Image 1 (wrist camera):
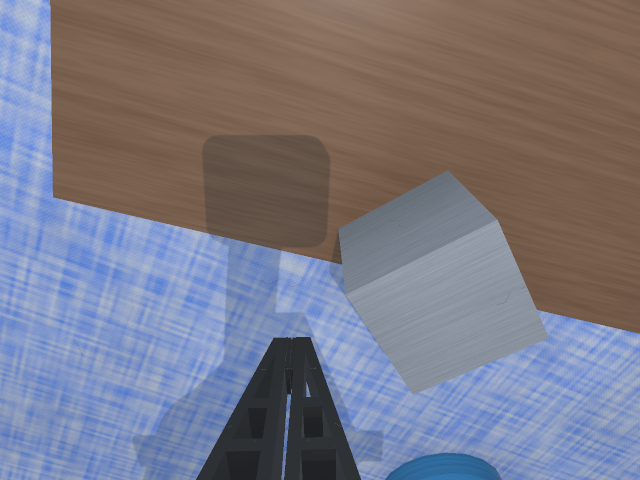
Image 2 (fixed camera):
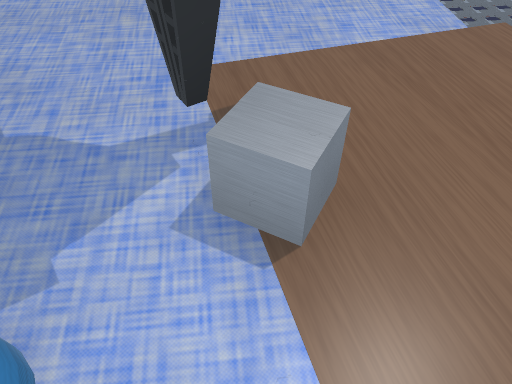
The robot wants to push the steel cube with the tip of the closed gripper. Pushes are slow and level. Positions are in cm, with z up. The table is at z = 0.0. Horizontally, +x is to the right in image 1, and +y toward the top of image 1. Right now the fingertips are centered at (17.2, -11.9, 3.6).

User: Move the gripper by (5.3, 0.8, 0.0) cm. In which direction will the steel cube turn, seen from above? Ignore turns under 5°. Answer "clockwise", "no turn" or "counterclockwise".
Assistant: counterclockwise

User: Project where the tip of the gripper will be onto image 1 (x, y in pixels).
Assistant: (460, 329)

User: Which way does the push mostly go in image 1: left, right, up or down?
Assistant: right

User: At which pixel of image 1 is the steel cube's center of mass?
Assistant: (431, 277)
